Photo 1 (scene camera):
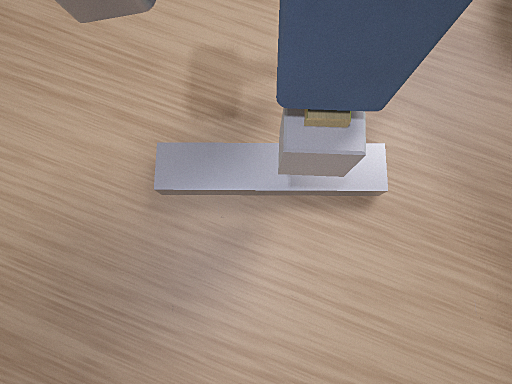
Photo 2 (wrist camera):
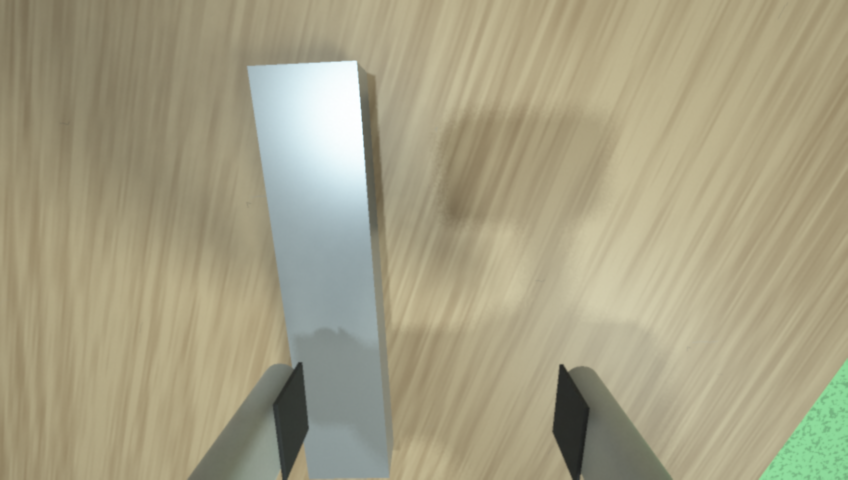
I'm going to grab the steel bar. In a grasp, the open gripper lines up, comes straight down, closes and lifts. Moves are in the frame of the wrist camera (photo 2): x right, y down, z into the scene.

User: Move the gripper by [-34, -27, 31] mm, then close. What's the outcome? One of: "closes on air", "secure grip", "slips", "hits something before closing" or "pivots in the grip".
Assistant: secure grip

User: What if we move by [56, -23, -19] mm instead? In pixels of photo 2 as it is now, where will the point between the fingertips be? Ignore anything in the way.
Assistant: [688, 327]

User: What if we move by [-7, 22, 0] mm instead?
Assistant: [403, 479]

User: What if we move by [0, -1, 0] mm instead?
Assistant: [429, 393]

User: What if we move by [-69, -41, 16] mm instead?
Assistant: [209, 245]
